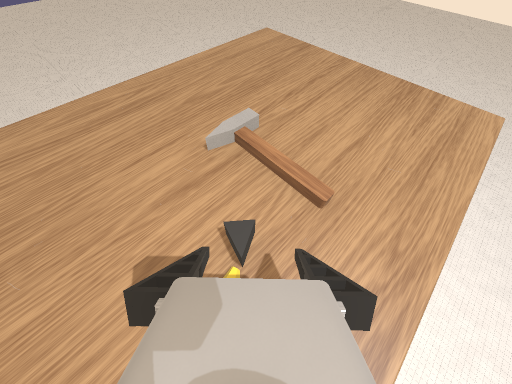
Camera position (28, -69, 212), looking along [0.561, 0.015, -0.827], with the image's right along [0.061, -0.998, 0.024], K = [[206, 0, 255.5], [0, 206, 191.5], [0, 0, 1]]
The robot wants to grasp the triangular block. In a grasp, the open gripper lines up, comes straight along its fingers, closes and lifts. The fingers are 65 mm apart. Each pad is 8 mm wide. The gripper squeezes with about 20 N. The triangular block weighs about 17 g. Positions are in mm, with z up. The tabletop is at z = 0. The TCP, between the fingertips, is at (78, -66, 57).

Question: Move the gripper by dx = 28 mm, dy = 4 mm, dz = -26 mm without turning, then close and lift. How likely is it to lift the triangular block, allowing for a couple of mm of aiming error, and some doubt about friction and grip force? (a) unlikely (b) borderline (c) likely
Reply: b
